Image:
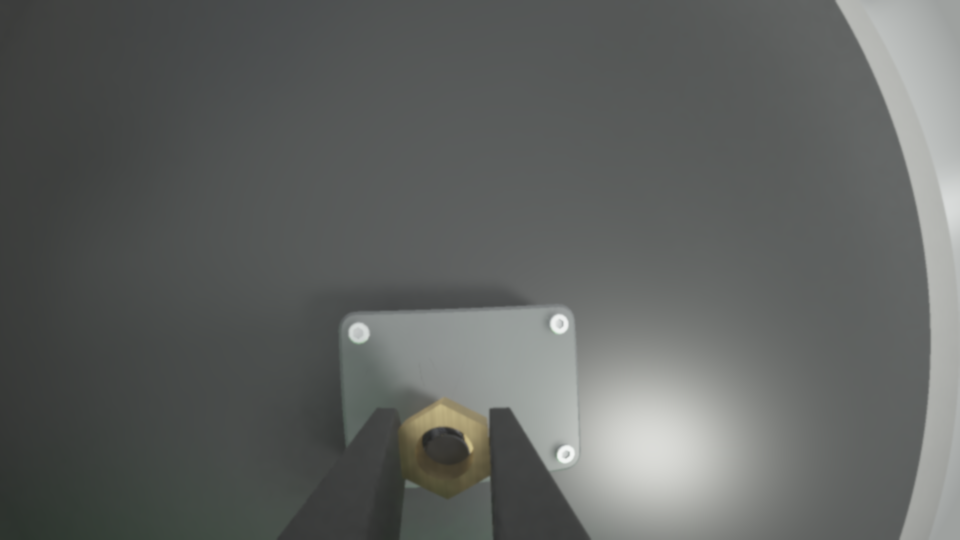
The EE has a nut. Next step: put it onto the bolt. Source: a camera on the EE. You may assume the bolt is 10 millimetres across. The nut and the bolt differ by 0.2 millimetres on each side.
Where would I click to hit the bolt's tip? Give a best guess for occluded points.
[447, 457]
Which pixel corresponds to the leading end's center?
[447, 440]
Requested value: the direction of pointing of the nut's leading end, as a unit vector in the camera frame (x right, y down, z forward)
[-0.01, 0.16, 0.99]
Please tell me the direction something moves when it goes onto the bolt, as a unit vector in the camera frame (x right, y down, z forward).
[-0.16, 0.18, 0.97]
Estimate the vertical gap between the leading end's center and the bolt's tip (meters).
0.0015 m
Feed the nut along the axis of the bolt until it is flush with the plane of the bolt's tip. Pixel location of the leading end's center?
[447, 439]
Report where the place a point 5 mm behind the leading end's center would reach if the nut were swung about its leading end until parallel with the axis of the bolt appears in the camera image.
[450, 447]
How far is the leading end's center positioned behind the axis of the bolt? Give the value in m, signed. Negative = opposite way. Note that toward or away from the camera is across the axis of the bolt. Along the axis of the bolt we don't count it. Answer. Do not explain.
-0.0038
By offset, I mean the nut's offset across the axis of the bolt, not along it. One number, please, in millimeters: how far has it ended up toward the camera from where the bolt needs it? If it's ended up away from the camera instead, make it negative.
+3.8 mm
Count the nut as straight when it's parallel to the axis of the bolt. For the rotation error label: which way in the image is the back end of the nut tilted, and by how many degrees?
Left, 9°
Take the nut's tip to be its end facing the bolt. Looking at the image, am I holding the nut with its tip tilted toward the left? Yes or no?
No
